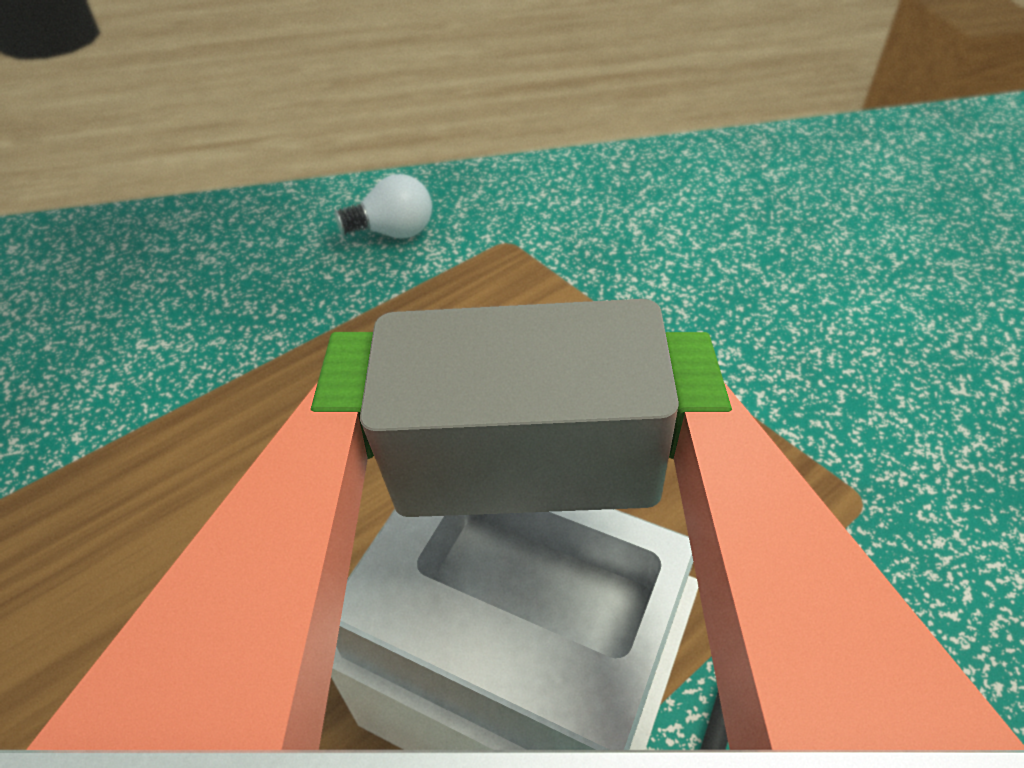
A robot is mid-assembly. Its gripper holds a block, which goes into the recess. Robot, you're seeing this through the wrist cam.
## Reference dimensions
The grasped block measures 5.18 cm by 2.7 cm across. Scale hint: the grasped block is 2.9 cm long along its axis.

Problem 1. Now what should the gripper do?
Swing the block's top 3° to the right and 3° further from the camera, pivoting on its leading end. Twist it 25° clockwise, as seen from its top. Shift the block 2.6 mm to the right and 5.1 mm nearer to the camera. Then guide it straight in.
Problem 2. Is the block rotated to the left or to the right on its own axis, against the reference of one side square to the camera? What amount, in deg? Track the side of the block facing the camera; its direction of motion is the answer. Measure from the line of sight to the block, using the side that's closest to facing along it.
4° left
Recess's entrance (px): [538, 563]
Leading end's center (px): [525, 454]
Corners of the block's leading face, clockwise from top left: [404, 407], [646, 395], [664, 508], [392, 518]
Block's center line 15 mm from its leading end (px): [521, 409]
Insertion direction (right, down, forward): [0.03, 0.67, 0.75]
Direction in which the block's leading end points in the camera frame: [0.07, 0.62, 0.78]
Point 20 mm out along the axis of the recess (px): [538, 516]
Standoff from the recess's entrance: 35.3 mm
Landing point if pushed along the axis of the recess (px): [527, 543]
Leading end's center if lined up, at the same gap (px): [539, 475]
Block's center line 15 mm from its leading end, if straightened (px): [525, 405]
